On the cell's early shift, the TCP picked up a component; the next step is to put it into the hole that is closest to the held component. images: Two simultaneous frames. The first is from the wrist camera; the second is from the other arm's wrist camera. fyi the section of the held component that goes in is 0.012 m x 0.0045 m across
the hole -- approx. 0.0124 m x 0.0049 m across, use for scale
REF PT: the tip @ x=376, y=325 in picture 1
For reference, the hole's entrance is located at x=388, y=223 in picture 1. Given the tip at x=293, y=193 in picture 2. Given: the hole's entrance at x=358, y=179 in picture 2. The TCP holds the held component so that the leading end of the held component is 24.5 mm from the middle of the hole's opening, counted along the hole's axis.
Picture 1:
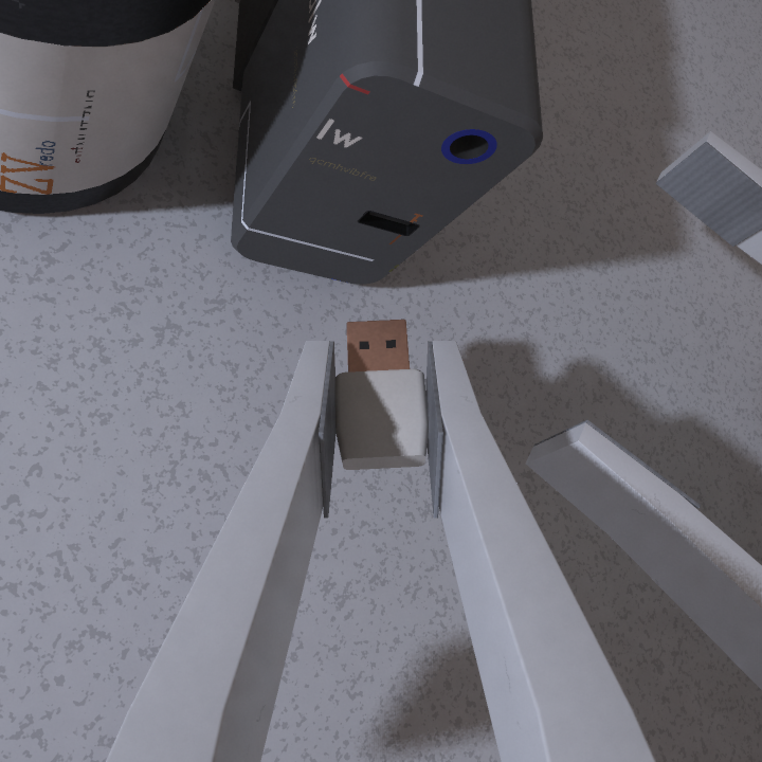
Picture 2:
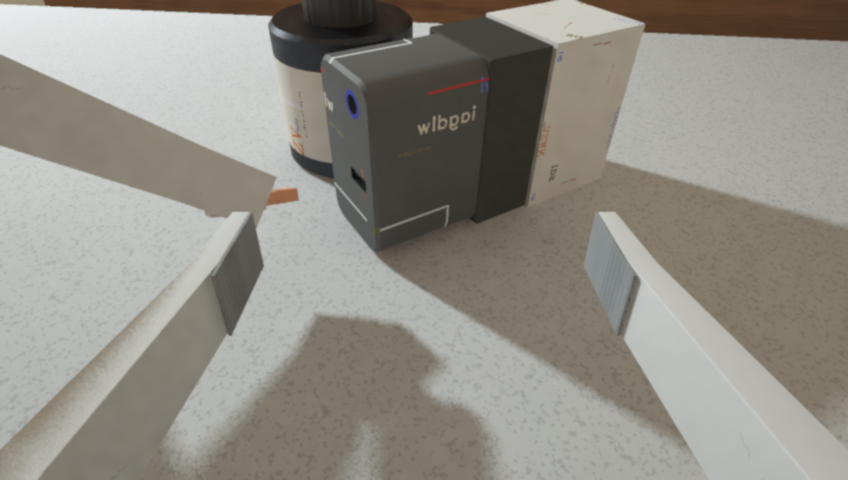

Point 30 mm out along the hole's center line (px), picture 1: x=389, y=353
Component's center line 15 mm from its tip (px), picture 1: x=380, y=392
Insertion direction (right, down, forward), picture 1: [0.00, -0.95, 0.31]
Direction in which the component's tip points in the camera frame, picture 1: [-0.05, -0.90, 0.44]
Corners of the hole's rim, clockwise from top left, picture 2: x=350, y=166, x=365, y=181, x=366, y=192, x=351, y=177
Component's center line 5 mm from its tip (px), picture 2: x=279, y=196
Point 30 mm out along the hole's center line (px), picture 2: x=281, y=203
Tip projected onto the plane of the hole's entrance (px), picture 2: x=354, y=175
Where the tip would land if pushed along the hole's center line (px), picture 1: x=376, y=219
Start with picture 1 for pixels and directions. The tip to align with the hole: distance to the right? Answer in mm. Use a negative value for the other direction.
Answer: 3
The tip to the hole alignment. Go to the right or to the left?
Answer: Right
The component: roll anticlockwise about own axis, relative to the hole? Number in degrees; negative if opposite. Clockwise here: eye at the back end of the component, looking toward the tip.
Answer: 28.4
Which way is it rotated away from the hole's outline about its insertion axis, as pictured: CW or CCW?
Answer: CCW
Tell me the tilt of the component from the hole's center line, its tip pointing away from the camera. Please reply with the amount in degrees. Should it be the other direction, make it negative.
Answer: 8.2
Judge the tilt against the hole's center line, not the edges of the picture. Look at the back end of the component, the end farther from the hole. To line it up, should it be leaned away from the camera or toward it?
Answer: Away
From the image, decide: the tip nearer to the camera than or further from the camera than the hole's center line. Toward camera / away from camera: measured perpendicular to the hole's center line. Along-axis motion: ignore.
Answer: Nearer
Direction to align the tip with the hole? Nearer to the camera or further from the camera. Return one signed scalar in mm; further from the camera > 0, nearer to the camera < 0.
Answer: 2
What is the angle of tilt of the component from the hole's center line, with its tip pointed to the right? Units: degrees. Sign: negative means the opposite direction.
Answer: -3.0
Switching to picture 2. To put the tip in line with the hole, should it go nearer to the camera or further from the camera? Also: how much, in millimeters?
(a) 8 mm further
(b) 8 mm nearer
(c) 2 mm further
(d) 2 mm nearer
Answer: d
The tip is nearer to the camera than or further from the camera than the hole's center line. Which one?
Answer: Further
